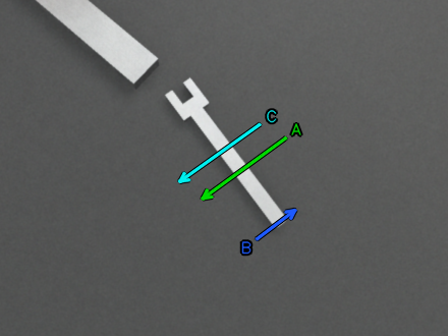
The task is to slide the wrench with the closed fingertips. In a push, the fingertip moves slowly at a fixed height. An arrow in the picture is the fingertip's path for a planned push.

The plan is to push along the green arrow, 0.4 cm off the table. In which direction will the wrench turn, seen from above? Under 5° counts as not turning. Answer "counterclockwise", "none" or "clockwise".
clockwise
